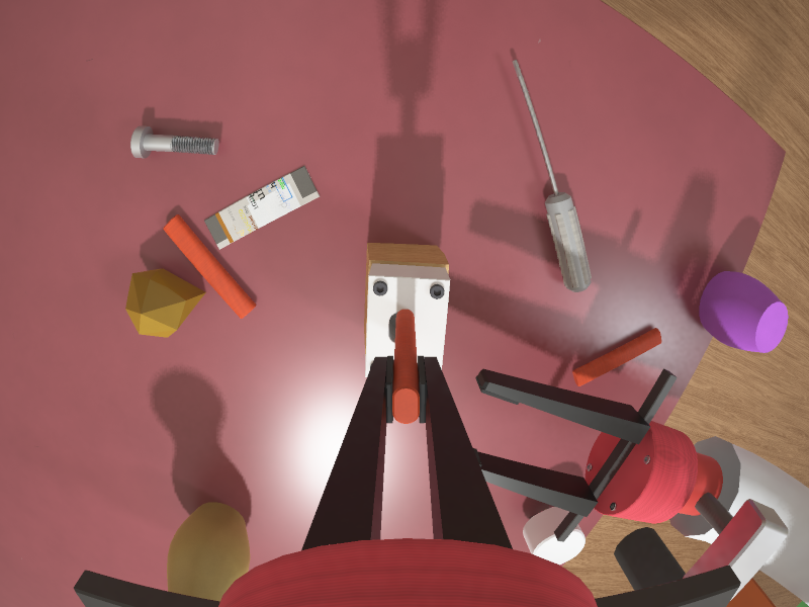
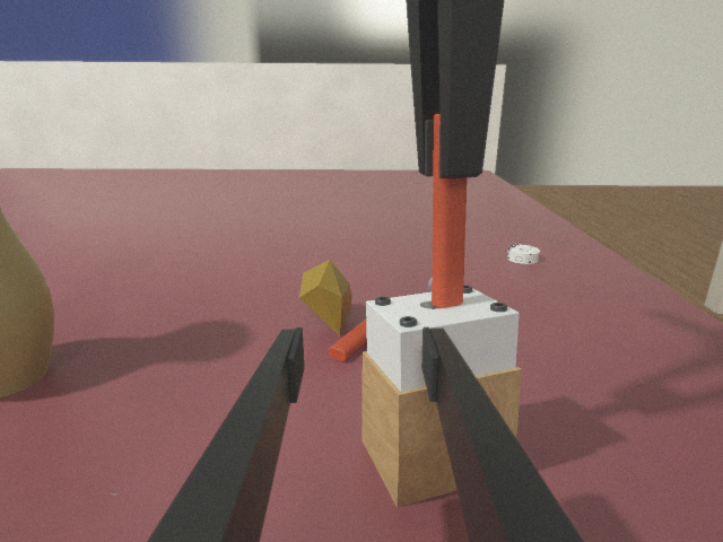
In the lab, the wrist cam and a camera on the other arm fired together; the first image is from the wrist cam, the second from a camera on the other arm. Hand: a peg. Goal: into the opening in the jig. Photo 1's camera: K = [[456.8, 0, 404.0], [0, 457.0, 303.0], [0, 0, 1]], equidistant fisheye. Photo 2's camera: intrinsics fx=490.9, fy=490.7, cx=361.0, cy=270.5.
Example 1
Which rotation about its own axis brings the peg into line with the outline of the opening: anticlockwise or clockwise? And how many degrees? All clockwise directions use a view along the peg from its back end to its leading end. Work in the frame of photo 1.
Clockwise, 4 degrees
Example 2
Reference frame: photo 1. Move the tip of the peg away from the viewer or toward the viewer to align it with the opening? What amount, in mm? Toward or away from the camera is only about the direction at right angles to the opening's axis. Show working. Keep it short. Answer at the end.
Photo 1: leading end at (405, 322), opening at (399, 328)
Photo 2: leading end at (447, 304), opening at (438, 303)
Let g be the gap along the axis, d the offset away from photo 1's camera, and s the offset to the right in photo 1
s ≈ 2.4 mm
In photo 1 it looks -2.6 mm out along the axis: 0.35 g + 0.93 d - 0.02 s = -2.6
In photo 2 it looks -0.1 mm out along the axis: 0.94 g - 0.17 d - 0.29 s = -0.1
Solving: g = 0.1 mm, d = -2.8 mm
Answer: Away, 2.8 mm
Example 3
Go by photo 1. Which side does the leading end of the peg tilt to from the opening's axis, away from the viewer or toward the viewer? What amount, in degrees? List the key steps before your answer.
If it were straight, the peg would be seen about 20° from end-on
It's seen about 20° from end-on
Its back end leans 20 - 20 = 0°
Answer: 0 degrees
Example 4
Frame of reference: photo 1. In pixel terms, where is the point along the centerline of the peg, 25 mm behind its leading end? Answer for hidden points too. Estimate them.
(405, 343)
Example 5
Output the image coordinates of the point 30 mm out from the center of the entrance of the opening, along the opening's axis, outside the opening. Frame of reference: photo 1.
(399, 355)
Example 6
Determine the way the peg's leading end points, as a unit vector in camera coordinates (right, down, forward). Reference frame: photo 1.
[0.00, -0.30, 0.95]
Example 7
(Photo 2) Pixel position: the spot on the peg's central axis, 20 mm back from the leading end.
(448, 256)
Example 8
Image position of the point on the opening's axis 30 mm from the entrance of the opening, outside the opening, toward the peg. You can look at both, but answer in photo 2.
(439, 231)
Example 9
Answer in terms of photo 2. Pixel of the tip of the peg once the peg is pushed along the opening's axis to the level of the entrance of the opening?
(447, 304)
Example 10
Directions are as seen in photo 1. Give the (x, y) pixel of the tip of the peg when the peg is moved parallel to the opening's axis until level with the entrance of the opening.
(405, 322)
